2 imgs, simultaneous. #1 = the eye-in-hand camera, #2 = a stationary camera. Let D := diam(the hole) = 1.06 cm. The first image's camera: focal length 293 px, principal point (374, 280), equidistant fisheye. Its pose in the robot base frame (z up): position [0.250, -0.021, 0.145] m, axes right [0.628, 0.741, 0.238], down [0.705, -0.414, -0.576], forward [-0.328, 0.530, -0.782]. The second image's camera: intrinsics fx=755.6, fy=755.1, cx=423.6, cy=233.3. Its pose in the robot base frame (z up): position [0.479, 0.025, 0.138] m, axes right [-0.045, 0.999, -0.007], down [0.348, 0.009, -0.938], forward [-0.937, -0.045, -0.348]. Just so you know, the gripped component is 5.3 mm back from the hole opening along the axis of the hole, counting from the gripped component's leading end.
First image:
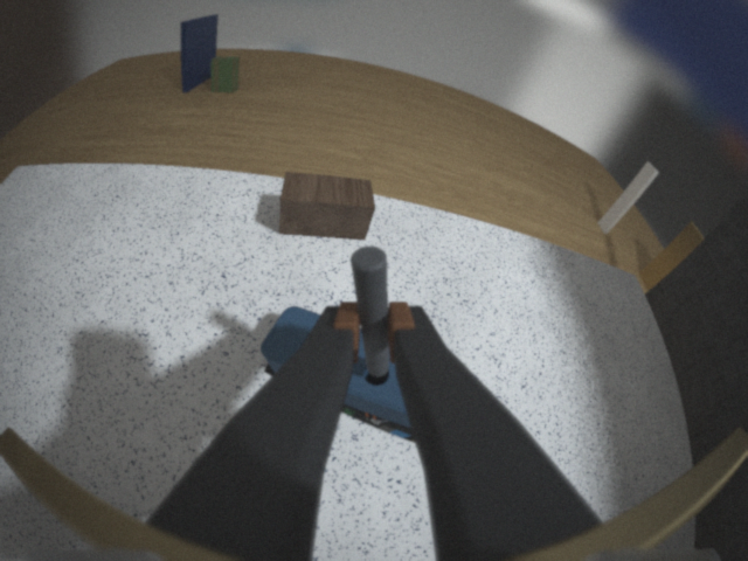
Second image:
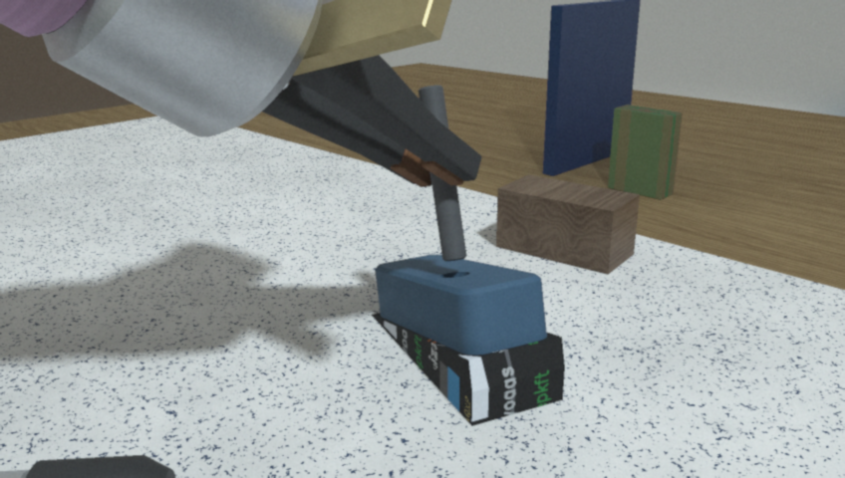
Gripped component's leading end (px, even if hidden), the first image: (377, 367)
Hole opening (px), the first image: (376, 373)
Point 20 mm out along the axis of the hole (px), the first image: (376, 351)
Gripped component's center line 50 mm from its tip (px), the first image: (370, 282)
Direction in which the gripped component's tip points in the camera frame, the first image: [0.05, 0.67, 0.74]
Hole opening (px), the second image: (454, 274)
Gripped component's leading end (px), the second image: (454, 259)
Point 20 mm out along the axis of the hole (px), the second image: (448, 217)
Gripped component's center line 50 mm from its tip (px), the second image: (434, 114)
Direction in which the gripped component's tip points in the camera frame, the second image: [0.14, 0.99, 0.08]
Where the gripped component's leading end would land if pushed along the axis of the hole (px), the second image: (456, 274)
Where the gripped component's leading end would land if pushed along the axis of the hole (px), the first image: (377, 373)
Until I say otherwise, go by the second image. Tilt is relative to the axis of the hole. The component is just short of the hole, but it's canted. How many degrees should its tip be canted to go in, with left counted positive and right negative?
+2°
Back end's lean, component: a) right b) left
b
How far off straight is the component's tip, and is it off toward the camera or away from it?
2°, toward the camera
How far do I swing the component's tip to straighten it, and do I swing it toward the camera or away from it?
2°, away from the camera
